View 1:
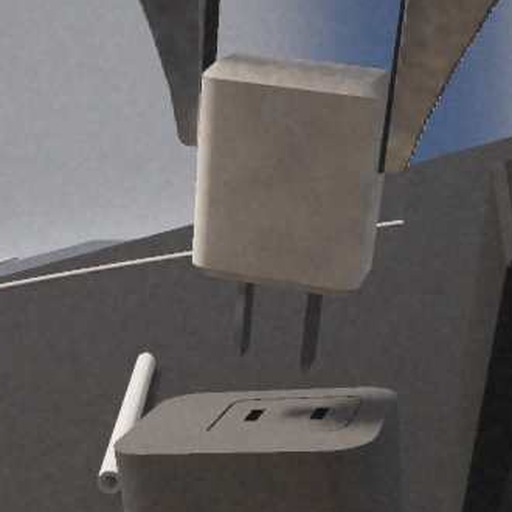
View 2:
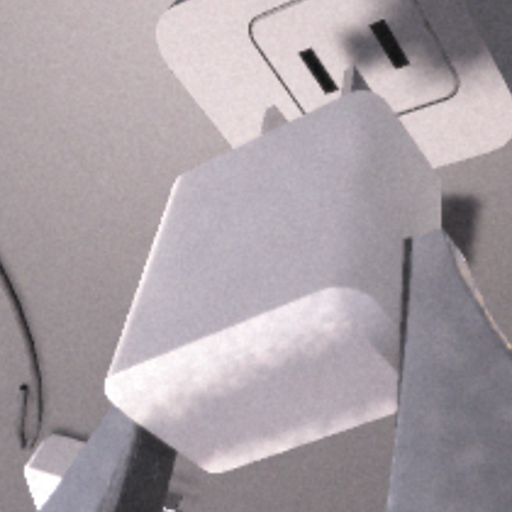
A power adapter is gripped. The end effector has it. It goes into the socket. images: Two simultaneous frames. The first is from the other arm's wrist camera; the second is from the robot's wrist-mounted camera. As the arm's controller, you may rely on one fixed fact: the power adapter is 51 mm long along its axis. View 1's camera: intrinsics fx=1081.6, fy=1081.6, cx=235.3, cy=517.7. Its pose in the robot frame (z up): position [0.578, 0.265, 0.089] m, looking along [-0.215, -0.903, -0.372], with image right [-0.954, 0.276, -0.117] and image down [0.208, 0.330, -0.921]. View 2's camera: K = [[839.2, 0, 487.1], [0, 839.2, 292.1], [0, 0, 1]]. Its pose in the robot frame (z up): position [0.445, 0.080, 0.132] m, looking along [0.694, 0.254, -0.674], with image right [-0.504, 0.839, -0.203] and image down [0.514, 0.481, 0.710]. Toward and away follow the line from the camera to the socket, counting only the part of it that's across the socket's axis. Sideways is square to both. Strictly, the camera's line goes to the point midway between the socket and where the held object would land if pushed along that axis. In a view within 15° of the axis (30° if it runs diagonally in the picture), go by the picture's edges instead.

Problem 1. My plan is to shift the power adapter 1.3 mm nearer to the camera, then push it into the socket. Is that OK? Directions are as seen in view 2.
Not yet. Swing the power adapter's rear end 11° to the left and 8° further from the camera, pivoting on its tip. Then make that move, and slide it straight in.
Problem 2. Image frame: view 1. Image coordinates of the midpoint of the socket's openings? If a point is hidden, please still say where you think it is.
[286, 414]
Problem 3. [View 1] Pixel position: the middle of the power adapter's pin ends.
[273, 360]
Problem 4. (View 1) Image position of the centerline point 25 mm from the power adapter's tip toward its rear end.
[286, 225]
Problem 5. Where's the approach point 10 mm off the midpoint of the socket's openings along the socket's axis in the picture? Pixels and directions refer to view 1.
[281, 362]
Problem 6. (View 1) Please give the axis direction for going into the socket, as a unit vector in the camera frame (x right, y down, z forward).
[0.12, 0.92, 0.37]
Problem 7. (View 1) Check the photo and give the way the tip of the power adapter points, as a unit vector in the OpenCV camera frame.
[-0.07, 0.85, 0.51]
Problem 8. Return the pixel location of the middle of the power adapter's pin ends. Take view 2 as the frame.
[323, 103]
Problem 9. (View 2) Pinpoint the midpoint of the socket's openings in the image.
[353, 58]
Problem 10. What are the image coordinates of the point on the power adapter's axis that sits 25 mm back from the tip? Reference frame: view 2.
[302, 224]
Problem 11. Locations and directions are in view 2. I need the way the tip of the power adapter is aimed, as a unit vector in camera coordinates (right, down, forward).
[-0.04, -0.72, 0.70]
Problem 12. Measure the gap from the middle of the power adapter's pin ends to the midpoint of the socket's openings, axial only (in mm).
10.5
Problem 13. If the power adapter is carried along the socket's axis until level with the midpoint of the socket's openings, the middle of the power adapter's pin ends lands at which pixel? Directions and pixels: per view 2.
[347, 63]
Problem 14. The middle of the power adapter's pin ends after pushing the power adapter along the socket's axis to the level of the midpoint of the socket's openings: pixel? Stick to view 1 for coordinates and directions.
[279, 415]
